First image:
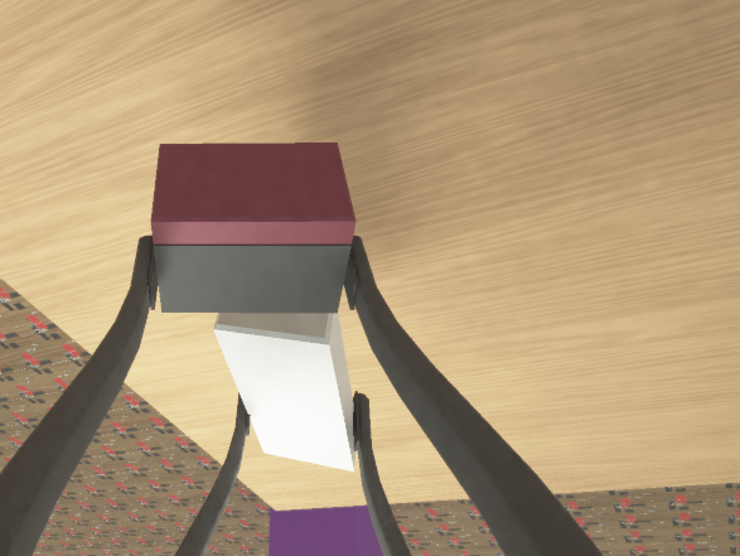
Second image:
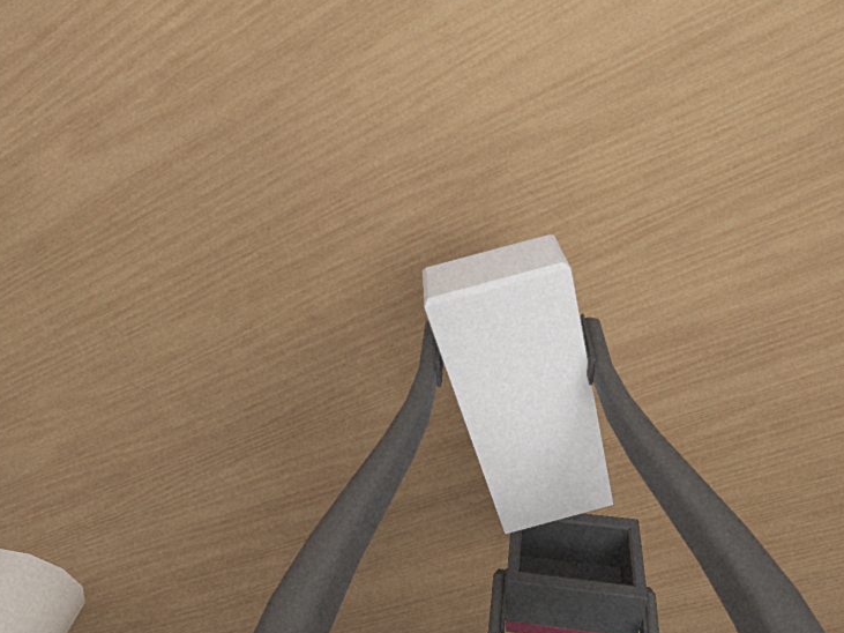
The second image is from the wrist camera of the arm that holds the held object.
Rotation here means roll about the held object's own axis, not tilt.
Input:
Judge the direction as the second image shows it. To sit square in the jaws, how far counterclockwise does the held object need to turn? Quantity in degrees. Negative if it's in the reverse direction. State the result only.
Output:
-7
